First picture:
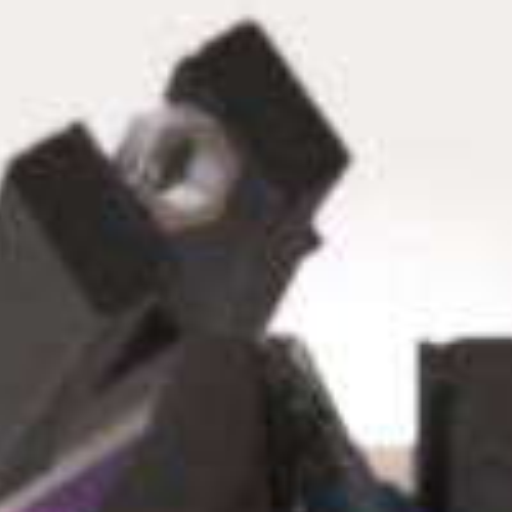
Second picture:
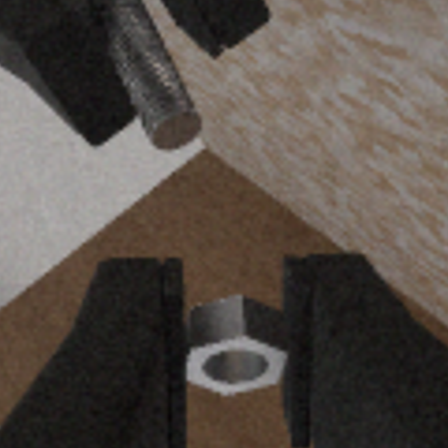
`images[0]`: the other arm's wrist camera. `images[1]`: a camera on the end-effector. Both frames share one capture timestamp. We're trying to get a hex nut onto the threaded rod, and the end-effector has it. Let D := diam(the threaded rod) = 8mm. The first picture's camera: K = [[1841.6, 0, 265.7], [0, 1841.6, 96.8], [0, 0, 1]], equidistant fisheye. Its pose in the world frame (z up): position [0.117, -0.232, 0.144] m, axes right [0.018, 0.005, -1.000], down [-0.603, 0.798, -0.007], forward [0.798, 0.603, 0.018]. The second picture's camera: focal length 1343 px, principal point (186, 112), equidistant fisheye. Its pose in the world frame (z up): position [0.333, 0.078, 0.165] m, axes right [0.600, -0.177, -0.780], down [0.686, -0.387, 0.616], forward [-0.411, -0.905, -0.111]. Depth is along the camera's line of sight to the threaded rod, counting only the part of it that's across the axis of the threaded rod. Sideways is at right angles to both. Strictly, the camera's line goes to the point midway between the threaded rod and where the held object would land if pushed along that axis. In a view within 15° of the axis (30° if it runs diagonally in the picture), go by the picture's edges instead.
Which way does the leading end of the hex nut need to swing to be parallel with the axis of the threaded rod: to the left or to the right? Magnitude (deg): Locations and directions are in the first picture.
left, 18°
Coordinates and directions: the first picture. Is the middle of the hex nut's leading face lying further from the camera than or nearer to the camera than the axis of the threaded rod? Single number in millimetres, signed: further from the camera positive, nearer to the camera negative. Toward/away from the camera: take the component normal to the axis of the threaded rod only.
-12.0
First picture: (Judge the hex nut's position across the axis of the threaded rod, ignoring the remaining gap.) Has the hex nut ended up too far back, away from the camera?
No
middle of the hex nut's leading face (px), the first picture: (187, 174)
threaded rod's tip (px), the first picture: (276, 358)
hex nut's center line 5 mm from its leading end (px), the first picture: (168, 163)
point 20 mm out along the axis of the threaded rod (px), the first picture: (238, 273)
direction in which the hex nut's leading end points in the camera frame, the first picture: [0.49, 0.23, -0.84]
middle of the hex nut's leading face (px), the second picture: (232, 324)
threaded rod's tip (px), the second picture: (176, 132)
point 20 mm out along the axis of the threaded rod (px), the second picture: (227, 241)
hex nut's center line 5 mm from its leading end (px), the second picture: (234, 355)
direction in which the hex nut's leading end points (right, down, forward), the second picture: [-0.03, -0.74, 0.68]
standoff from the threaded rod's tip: 25.0 mm
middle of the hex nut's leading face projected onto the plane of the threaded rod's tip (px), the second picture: (171, 188)
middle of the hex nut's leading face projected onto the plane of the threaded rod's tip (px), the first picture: (231, 273)
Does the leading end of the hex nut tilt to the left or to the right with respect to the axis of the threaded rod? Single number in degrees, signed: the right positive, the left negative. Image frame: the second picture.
17
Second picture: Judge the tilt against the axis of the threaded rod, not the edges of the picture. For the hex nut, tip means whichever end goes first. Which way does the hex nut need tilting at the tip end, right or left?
Left
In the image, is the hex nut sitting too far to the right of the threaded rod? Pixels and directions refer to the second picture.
No
